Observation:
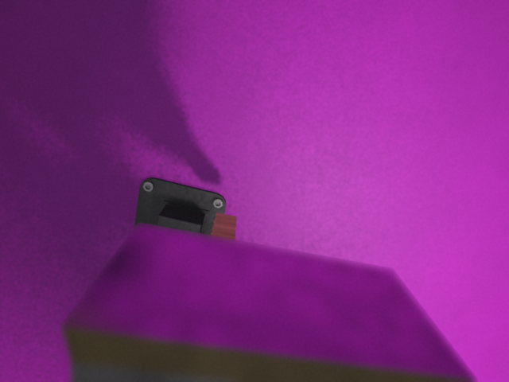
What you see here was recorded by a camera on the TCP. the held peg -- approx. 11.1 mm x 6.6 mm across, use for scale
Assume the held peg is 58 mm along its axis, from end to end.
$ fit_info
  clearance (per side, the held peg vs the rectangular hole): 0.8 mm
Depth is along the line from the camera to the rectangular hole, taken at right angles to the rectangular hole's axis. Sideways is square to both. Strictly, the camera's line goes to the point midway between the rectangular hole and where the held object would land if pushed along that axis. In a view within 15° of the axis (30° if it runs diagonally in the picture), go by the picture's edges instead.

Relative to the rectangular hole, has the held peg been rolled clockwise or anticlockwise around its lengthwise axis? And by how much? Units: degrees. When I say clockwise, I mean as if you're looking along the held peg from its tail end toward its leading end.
Anticlockwise, 3°
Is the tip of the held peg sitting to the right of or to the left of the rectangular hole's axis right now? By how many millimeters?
Right, 22.7 mm
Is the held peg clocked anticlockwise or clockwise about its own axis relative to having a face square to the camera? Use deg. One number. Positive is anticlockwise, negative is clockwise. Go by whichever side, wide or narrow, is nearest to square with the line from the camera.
-3
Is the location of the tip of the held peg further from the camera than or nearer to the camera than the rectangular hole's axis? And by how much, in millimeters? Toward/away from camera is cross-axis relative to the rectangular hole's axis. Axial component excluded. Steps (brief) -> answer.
Leading end at (225, 219), rectangular hole at (177, 235)
Gap along the axis ≈ 9.6 mm
Pushed straight in, it lands at (226, 211)
Its miss has a component of 36.8 px nearer to the camera
Scale that way ≈ 1.51 px/mm
Offset = 36.8 / 1.51 = 24.4 mm
Answer: Nearer, 24.4 mm
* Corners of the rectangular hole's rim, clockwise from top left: (167, 227), (189, 231), (186, 243), (165, 238)
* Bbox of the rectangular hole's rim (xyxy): [165, 227, 189, 243]
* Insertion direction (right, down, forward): [-0.04, -0.37, 0.93]
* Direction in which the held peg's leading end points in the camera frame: [-0.05, -0.34, 0.94]
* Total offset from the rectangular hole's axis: 33.3 mm
